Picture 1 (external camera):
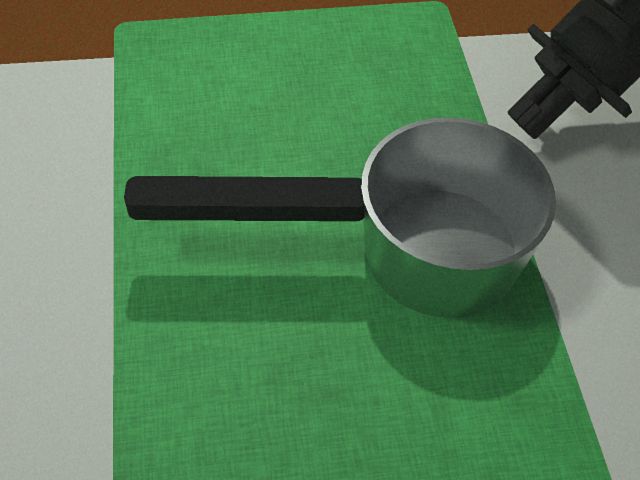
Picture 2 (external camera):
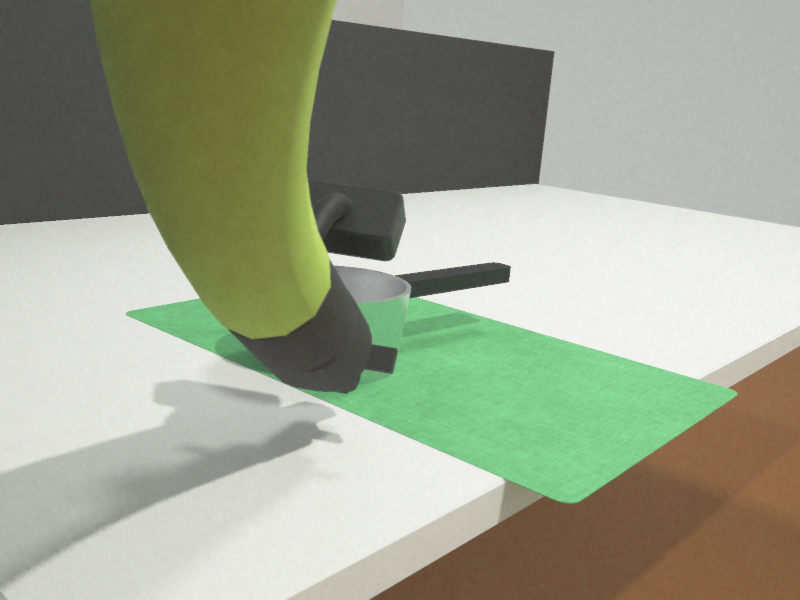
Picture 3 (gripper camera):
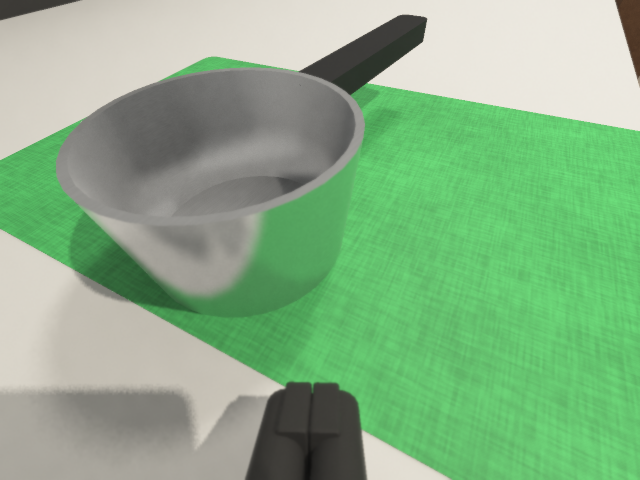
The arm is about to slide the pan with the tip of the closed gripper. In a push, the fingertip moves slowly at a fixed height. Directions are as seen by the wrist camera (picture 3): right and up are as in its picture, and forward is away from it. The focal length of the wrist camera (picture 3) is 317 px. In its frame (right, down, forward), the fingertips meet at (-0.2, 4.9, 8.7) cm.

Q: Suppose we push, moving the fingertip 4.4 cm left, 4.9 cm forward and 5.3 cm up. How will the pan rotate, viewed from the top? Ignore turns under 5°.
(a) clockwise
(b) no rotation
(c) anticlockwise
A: a
